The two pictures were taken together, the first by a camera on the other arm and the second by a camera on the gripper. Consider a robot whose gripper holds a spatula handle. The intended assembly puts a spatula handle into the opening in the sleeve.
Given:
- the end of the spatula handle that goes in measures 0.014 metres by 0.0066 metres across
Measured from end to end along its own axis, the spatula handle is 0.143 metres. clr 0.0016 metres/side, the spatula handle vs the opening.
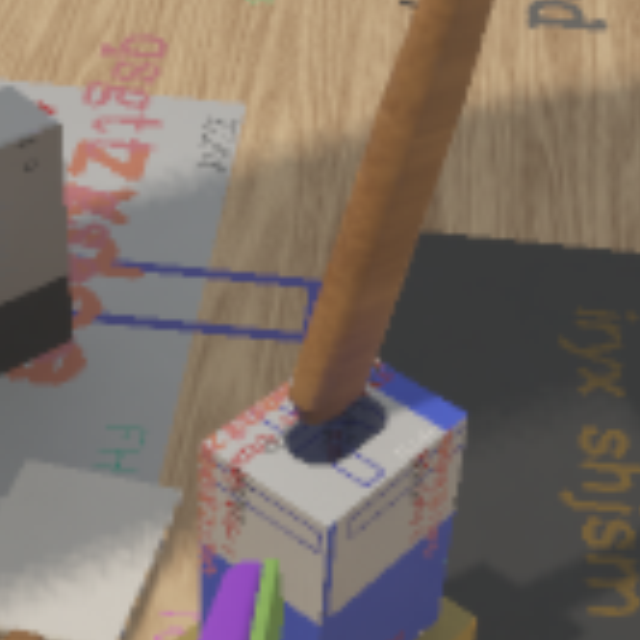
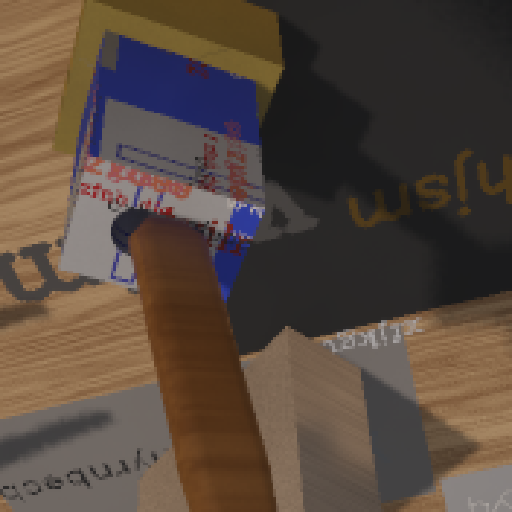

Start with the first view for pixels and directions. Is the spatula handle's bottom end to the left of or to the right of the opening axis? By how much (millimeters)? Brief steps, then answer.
Leading end at x=319, y=411, opening at x=337, y=428
Gap along the axis ≈ 1.1 mm
Pushed straight in, it lands at x=319, y=417
Its miss has a component of 18.7 px to the left
Scale that way ≈ 7.07 px/mm
Offset = 18.7 / 7.07 = 2.6 mm
Answer: 2.6 mm left
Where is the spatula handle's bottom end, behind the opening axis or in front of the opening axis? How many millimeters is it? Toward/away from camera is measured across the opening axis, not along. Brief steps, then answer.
The first view: leading end at x=319, y=411, opening at x=337, y=428
The second view: leading end at x=164, y=227, opening at x=159, y=239
Let g be the gap along the axis, d the offset away from the first view's camera, and s the offset to the right in the first view
s ≈ -2.6 mm
In the first view it looks 2.2 mm out along the axis: 0.73 g + 0.69 d + 0.01 s = 2.2
In the second view it looks 0.8 mm across the axis (right is positive): 0.91 d + 0.41 s = 0.8
Solving: g = 1.1 mm, d = 2.1 mm
Answer: 2.1 mm behind
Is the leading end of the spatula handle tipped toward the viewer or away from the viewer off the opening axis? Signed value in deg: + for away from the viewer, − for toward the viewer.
-7
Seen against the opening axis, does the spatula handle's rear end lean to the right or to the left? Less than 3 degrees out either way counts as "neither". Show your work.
Leading end at x=319, y=411
50 mm back along its center line: x=422, y=105
If it were straight, that would be at x=340, y=116
The difference has a component of 81.6 px to the right
At about 8.01 px/mm, that's 81.6 / 8.01 = 10.2 mm
Its rear end leans asin(10.2 / 50) = 12° that way, so its leading end points to the left
Answer: right
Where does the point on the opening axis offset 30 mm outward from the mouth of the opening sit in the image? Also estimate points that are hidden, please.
x=350, y=262
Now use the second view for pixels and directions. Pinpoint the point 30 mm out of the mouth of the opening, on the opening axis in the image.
x=154, y=353
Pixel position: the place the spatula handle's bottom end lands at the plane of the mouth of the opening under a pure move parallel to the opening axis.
x=164, y=223
